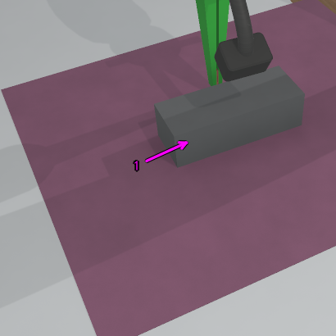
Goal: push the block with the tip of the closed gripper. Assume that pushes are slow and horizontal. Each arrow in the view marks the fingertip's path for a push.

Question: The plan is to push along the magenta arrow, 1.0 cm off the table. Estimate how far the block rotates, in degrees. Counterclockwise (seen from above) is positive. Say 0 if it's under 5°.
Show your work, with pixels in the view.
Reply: The push goes from [146, 160] to [186, 142].
In the view, it goes mostly right.
The center of mass is at [229, 114]. Projected to the push's height, it's at [230, 122].
The push's line passes through the center of mass.
Pushing right, through the center of mass, slides it with almost no turn.
Answer: 0
